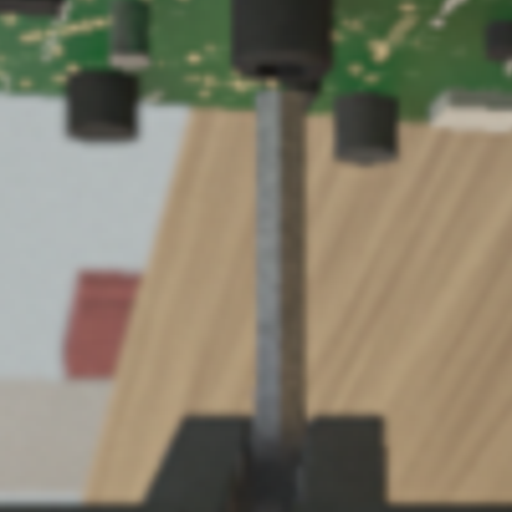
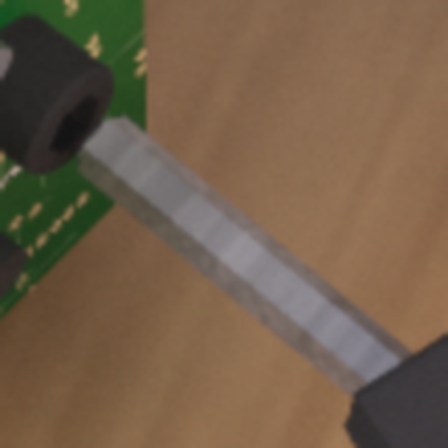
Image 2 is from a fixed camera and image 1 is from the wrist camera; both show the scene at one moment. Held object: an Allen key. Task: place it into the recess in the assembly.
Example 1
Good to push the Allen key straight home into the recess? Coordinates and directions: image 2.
Not yet. Swing the Allen key's rear end 3° up in the image, pivoting on its tip. Turn it 14° clockwise, as seen from its rear end. Then push it straight in.
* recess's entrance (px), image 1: [282, 70]
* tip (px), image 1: [280, 93]
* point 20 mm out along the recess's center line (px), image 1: [280, 294]
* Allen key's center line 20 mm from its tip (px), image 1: [280, 319]
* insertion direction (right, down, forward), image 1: [0.00, -0.99, 0.15]
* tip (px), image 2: [97, 140]
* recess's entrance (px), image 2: [74, 124]
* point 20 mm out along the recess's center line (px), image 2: [298, 291]
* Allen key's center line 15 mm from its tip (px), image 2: [259, 273]
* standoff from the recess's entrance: 2.1 mm
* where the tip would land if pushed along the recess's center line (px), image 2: [74, 123]
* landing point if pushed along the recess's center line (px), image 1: [280, 70]
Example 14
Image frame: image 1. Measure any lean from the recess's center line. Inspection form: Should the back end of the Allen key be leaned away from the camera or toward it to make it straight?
The back end should be leaned 3° toward the camera.
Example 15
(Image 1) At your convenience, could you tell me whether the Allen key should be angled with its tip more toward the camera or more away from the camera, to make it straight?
Away
